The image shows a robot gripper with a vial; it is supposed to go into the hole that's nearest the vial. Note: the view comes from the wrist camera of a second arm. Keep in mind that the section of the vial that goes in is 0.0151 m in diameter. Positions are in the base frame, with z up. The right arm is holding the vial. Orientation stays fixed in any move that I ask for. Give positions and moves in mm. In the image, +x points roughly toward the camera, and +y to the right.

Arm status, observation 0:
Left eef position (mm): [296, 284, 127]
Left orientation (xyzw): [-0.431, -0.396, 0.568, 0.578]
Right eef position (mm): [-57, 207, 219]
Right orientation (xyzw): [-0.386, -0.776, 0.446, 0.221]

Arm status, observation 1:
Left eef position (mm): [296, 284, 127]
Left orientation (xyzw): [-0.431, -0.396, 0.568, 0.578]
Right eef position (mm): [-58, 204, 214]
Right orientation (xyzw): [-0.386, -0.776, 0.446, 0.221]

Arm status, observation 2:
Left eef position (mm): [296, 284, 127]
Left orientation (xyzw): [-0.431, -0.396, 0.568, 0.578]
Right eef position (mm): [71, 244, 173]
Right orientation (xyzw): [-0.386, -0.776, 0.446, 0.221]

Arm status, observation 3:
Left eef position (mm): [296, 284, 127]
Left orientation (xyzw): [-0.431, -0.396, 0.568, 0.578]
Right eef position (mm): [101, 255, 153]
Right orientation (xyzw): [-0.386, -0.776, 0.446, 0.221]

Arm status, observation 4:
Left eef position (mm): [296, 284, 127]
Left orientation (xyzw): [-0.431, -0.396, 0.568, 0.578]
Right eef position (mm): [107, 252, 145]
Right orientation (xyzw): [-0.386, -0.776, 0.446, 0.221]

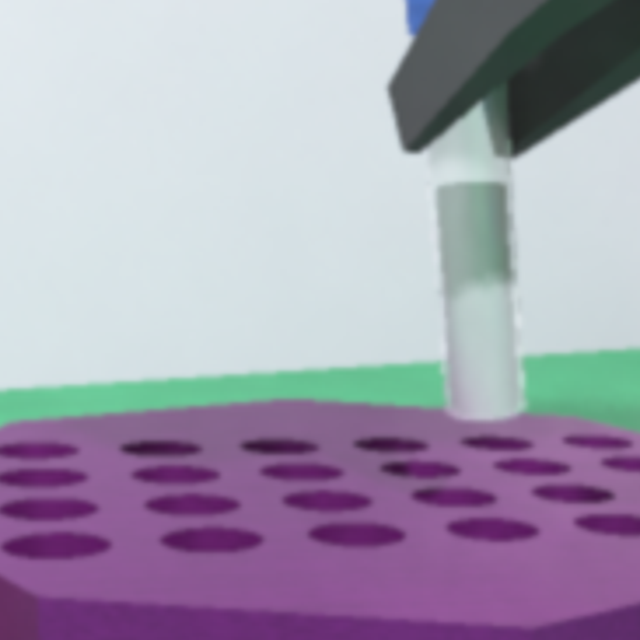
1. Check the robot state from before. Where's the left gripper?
[296, 284, 127]

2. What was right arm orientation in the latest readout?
[-0.386, -0.776, 0.446, 0.221]

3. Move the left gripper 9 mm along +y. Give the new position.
[296, 293, 127]
